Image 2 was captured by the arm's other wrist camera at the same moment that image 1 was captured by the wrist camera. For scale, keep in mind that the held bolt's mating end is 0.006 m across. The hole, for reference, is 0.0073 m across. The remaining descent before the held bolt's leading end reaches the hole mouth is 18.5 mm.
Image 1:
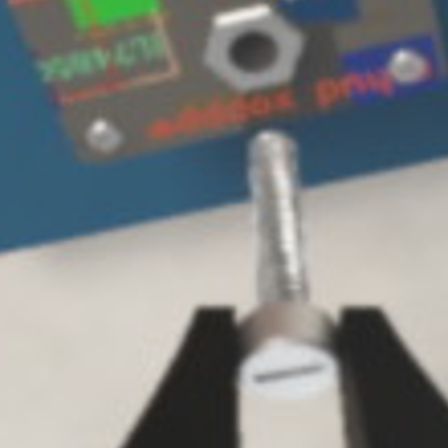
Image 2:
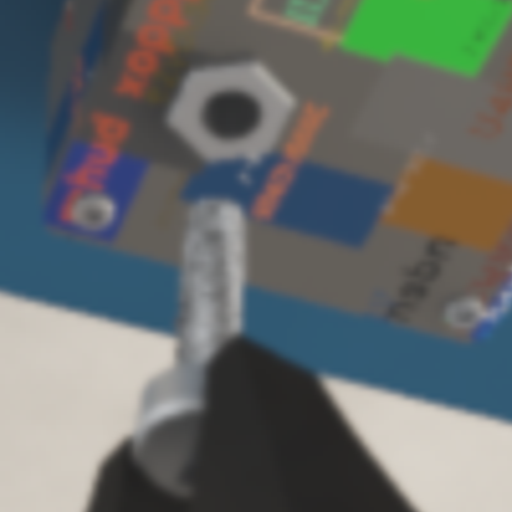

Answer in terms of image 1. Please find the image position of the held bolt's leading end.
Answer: [272, 147]
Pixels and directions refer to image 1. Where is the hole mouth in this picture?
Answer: [253, 52]
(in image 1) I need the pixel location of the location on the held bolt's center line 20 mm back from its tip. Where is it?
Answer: [281, 272]
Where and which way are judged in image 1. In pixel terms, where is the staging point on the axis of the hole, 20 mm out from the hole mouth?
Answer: [259, 140]
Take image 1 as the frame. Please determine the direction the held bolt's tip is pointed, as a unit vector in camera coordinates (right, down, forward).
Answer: [-0.01, -0.65, 0.76]
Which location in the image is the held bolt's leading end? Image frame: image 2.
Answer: [216, 220]
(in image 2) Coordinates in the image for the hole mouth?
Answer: [231, 115]
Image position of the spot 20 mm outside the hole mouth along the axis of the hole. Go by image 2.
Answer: [245, 229]
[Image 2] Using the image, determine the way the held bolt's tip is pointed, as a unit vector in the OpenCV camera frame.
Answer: [0.11, -0.49, 0.86]
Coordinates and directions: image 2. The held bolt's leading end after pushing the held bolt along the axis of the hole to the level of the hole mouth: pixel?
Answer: [205, 116]
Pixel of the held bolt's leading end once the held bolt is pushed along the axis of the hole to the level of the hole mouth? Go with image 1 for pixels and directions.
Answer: [265, 65]
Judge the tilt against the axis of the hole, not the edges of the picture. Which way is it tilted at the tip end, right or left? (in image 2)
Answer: right
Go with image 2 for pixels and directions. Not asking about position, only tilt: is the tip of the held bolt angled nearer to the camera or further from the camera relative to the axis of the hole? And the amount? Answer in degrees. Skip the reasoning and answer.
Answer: further, 5 degrees
